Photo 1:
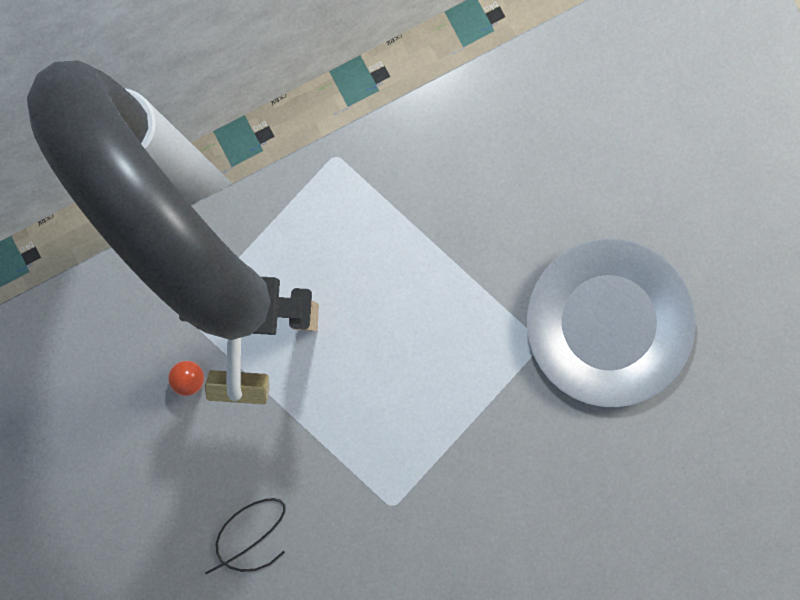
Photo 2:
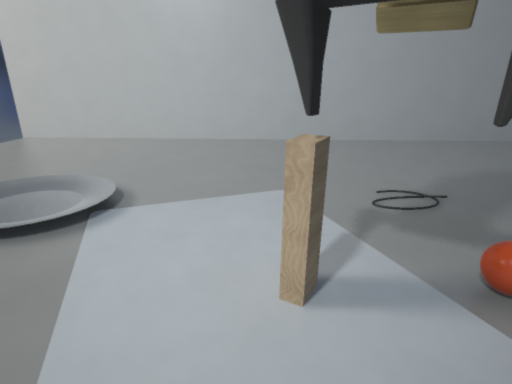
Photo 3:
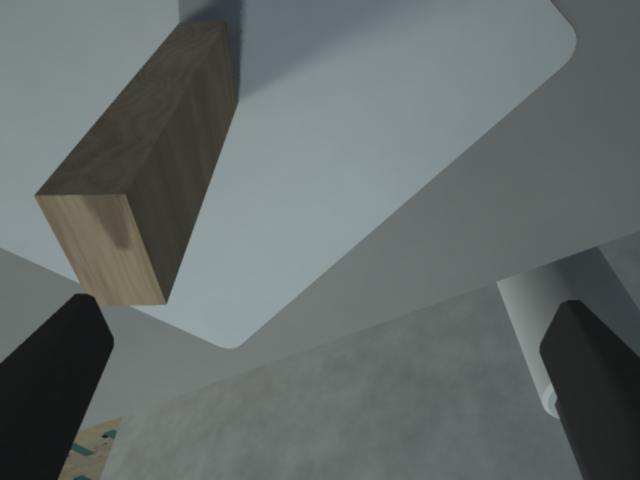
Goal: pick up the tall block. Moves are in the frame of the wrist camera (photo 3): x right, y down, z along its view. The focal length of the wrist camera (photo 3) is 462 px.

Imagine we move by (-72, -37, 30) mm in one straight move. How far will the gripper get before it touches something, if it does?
All the way

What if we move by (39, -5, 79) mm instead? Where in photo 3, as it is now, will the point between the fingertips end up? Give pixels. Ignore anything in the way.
(426, 271)

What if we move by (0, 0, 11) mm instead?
(325, 313)
